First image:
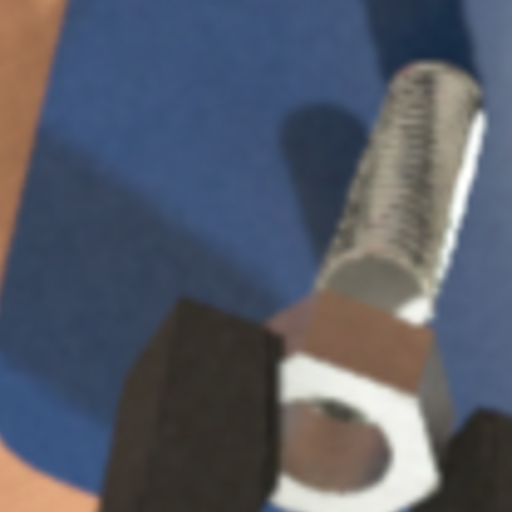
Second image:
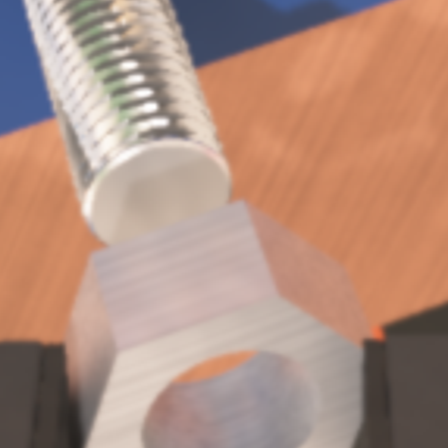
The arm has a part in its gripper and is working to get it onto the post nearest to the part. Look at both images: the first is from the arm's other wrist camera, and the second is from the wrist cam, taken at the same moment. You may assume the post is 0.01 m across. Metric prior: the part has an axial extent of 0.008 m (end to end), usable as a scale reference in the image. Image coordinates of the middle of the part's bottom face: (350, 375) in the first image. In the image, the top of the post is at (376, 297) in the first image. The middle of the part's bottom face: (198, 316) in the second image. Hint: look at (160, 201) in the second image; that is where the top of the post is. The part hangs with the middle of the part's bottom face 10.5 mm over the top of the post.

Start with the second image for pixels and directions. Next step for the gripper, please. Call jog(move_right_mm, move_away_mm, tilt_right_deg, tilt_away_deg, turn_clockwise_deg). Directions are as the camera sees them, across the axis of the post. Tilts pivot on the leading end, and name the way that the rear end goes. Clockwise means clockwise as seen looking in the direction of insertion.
jog(-0.1, -0.2, 0, 0, 0)
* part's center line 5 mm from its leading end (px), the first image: (336, 417)
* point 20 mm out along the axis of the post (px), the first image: (325, 457)
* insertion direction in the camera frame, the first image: [0.21, -0.52, 0.83]
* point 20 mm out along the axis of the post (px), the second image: (233, 432)
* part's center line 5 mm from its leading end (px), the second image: (218, 376)
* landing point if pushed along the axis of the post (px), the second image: (162, 202)
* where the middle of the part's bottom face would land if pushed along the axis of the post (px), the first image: (375, 295)
